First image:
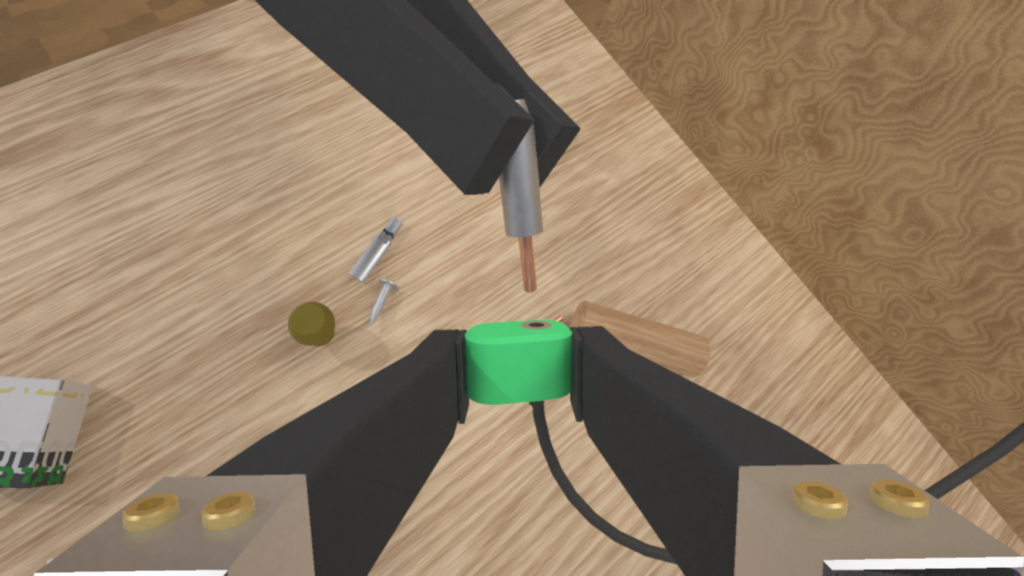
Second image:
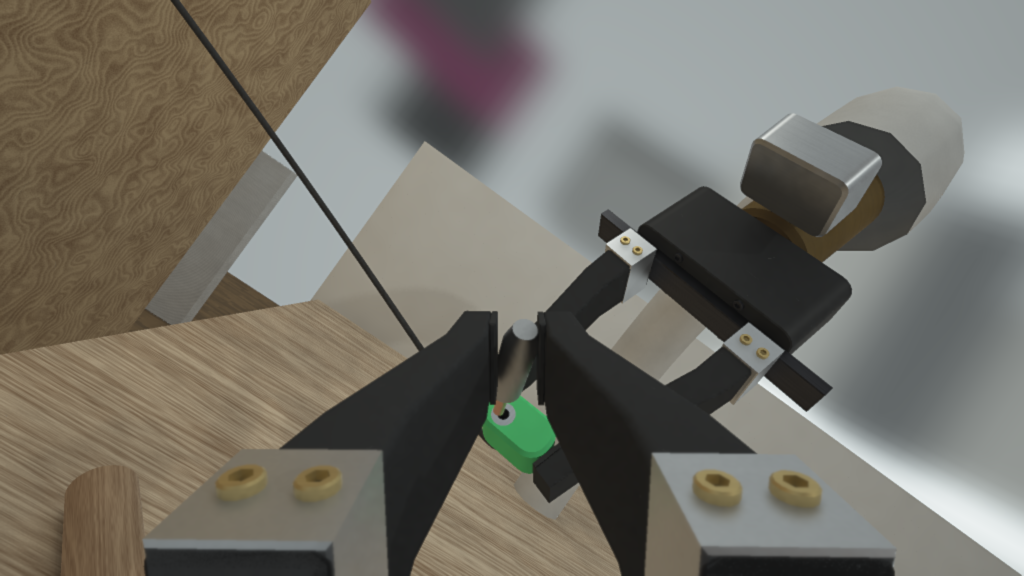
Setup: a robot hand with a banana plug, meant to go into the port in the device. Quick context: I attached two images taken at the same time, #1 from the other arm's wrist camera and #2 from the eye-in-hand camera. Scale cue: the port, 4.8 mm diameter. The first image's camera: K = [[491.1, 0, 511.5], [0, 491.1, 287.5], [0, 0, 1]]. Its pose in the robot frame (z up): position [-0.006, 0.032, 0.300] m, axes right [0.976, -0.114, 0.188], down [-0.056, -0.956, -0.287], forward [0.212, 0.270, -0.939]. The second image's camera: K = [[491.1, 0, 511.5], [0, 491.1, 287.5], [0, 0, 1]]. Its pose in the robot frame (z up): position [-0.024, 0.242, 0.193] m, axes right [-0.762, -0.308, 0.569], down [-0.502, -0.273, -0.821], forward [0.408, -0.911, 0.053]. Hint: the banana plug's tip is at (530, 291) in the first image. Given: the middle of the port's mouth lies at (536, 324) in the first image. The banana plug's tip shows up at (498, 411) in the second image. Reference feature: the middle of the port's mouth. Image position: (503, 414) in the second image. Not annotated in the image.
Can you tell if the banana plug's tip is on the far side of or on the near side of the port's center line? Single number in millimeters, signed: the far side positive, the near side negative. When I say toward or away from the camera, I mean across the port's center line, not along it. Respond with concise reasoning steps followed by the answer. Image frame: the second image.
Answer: The second image: tip at (498, 411), port at (503, 414)
The first image: tip at (530, 291), port at (536, 324)
Let g be the gap along the axis, d the offset away from the second image's camera, and s the offset to the right in the second image
s ≈ -1.9 mm
In the second image it looks 1.1 mm out along the axis: 0.41 g + 0.91 d + 0.01 s = 1.1
In the first image it looks 10.0 mm out along the axis: 0.96 g - 0.14 d - 0.24 s = 10.0
Solving: g = 9.5 mm, d = -3.0 mm
=> -3.0
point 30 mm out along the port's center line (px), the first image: (536, 222)
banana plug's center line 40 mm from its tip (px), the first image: (516, 153)
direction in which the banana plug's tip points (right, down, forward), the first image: [0.11, 0.94, 0.33]
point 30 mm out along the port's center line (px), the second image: (501, 375)
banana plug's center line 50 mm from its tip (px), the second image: (523, 335)
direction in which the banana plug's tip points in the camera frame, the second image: [-0.16, 0.62, 0.77]
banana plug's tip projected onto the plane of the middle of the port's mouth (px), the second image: (498, 422)
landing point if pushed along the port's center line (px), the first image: (530, 322)
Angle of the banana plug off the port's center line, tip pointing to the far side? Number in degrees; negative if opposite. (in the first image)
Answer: +8
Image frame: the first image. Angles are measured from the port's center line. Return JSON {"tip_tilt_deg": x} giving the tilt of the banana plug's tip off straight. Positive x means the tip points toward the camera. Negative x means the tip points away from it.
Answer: {"tip_tilt_deg": -8}
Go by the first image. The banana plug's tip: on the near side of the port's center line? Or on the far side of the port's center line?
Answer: far side
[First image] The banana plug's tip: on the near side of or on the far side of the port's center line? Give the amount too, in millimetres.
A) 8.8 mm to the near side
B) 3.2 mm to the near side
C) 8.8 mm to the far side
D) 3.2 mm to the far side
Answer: D
